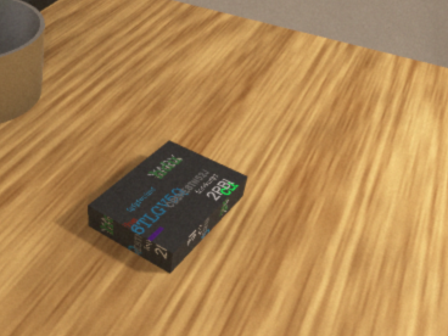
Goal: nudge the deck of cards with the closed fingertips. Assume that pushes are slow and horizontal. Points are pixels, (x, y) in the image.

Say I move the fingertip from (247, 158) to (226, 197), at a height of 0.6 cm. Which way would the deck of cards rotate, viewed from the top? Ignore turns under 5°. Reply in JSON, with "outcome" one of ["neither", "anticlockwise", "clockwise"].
{"outcome": "clockwise"}
